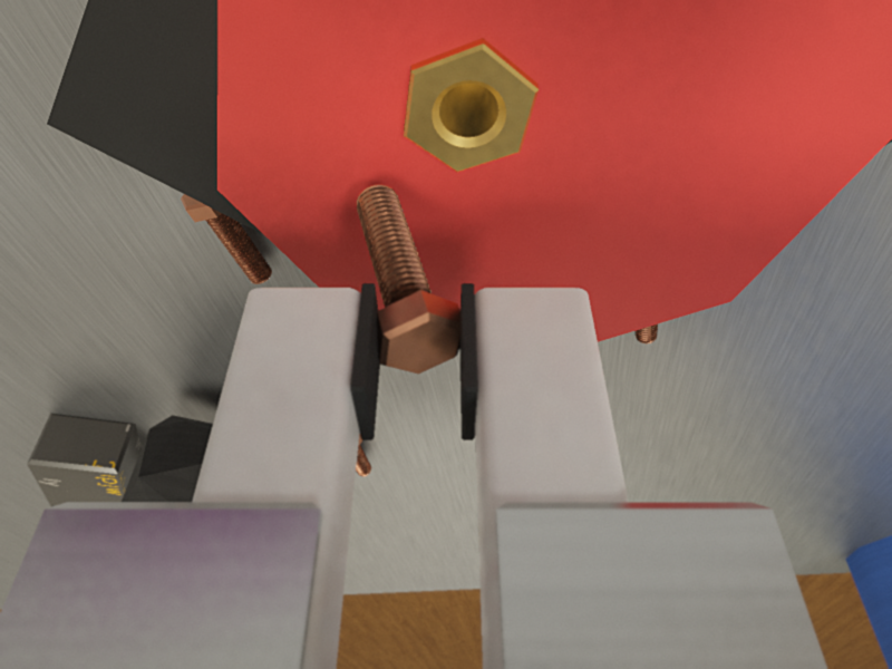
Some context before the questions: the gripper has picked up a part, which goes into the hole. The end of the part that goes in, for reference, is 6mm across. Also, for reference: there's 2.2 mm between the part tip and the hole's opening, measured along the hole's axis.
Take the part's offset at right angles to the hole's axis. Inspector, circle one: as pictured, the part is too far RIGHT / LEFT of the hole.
Left
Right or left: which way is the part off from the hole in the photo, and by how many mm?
Left, 12 mm
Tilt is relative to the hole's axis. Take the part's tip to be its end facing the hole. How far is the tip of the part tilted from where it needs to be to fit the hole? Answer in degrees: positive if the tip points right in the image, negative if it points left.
-15°
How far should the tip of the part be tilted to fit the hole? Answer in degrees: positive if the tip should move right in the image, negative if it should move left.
+15°
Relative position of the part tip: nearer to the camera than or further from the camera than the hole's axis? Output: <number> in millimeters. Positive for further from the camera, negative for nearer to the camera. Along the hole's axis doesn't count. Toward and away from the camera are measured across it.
13
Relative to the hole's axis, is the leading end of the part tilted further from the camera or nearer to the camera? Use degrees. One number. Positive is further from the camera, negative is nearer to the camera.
1
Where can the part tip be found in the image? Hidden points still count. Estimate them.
(376, 201)
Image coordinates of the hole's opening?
(469, 115)
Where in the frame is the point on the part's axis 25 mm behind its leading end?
(420, 337)
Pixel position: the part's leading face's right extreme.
(397, 198)
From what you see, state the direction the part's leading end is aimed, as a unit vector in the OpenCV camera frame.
[-0.26, -0.75, 0.60]
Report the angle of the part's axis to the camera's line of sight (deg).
39°
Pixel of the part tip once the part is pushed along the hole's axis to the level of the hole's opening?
(377, 190)
